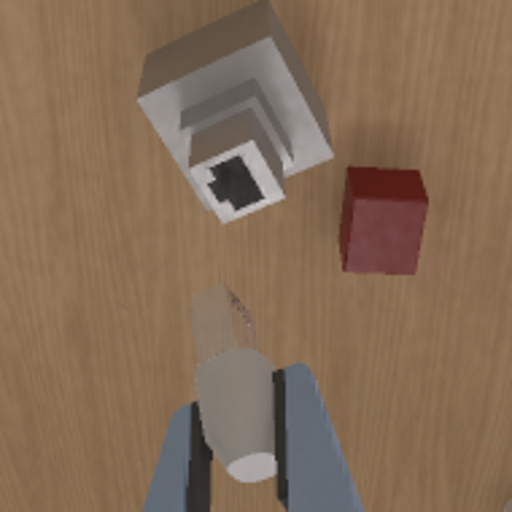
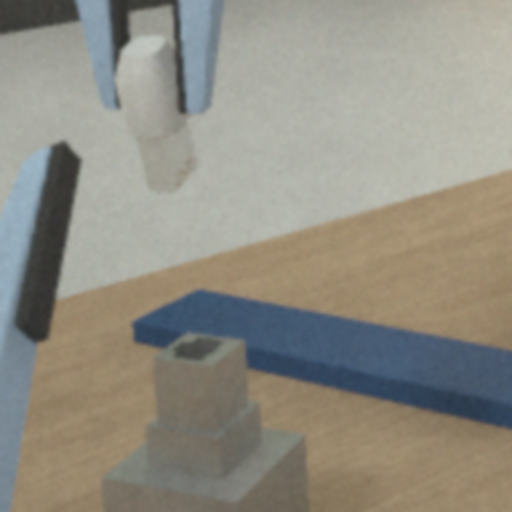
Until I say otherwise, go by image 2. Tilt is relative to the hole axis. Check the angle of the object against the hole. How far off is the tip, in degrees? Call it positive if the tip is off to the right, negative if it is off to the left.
+8°
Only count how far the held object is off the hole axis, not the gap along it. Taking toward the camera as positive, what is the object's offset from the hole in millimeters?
-1.5 mm
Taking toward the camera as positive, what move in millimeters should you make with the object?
1.5 mm
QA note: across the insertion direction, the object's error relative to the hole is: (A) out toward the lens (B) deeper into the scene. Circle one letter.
B
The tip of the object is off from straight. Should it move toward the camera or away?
toward
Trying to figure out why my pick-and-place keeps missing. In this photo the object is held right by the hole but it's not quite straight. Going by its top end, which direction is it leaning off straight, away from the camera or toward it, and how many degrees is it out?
Toward the camera, 17°
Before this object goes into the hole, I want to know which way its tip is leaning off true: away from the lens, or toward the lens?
Away from the lens
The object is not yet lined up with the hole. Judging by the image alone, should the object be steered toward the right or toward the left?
Toward the right
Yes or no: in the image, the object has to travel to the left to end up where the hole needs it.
No
